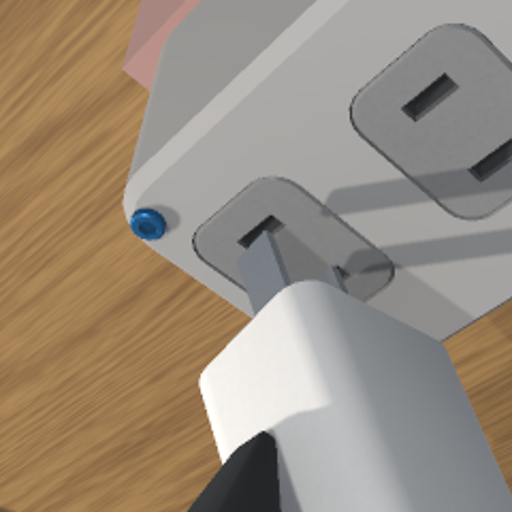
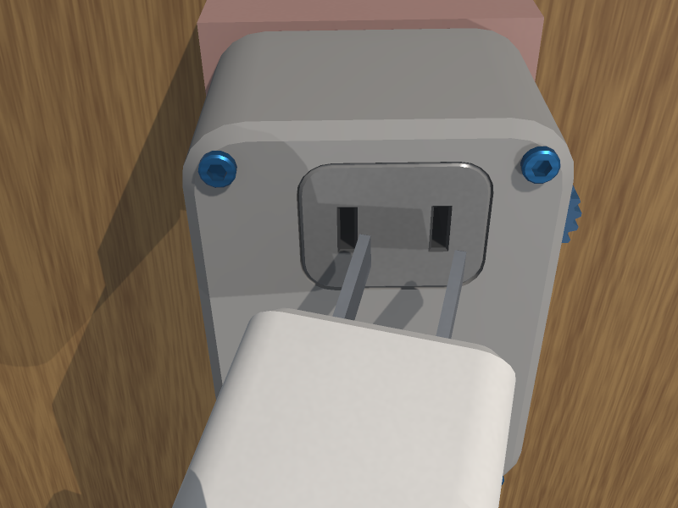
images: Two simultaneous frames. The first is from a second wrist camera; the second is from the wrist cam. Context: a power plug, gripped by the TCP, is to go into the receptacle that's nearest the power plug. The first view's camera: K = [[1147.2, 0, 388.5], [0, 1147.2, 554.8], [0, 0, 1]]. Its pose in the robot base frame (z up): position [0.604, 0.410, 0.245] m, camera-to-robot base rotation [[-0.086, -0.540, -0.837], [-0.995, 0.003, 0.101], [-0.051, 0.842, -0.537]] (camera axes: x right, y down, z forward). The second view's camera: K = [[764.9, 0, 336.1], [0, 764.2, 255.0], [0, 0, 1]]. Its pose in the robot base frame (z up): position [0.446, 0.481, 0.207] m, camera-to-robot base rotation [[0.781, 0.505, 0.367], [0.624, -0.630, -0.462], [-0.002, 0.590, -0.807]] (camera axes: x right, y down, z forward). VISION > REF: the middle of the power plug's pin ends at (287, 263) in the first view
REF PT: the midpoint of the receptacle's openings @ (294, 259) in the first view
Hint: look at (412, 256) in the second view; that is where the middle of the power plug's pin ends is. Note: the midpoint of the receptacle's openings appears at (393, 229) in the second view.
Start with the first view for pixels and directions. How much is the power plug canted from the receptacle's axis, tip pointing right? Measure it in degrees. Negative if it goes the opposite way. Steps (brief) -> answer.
Tip at (287, 263)
30 mm back along its center line: (347, 424)
If it were straight, that would be at (264, 429)
The difference has a component of 81.9 px right
At about 7.86 px/mm, that's 81.9 / 7.86 = 10.4 mm
Its tail end leans asin(10.4 / 30) = 20° that way, so its tip points left
Answer: -20

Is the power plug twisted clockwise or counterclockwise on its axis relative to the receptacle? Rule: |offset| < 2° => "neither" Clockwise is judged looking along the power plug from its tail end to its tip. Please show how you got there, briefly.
Across its tip, its midline runs from (273, 277) to (302, 248)
Matched to the receptacle, that would run from (273, 277) to (302, 248)
So it's rolled about 0°
Answer: neither

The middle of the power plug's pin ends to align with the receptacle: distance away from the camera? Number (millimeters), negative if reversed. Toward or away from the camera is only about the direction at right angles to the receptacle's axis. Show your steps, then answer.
The first view: tip at (287, 263), receptacle at (294, 259)
The second view: tip at (412, 256), receptacle at (393, 229)
Let g be the gap along the axis, d the offset away from the first view's camera, and s the offset to the right in the first view
s ≈ -0.9 mm
In the first view it looks 0.7 mm out along the axis: 0.69 g + 0.72 d = 0.7
In the second view it looks 3.8 mm out along the axis: 0.57 g - 0.72 d + 0.4 s = 3.8
Solving: g = 3.9 mm, d = -2.7 mm
Answer: 2.7

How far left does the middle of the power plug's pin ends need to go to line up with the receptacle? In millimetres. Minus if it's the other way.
-0.9
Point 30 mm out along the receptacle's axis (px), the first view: (272, 420)
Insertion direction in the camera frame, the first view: [0.05, -0.84, 0.54]
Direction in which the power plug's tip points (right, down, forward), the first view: [-0.30, -0.82, 0.49]
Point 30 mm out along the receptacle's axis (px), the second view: (410, 389)
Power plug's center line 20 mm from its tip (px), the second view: (378, 382)
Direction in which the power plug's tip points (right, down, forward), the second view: [0.26, -0.74, 0.62]
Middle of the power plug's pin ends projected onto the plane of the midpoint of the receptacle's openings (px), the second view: (410, 239)
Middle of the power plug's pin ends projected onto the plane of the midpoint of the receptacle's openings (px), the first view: (290, 244)

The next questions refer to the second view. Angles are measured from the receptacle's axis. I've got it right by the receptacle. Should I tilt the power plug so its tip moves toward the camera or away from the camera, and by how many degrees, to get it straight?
Tip away from the camera, 12°

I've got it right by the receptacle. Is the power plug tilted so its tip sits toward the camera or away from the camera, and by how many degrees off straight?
Tip toward the camera, 12°

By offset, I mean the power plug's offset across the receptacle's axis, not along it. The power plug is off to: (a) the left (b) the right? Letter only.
b

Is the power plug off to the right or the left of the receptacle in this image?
The right
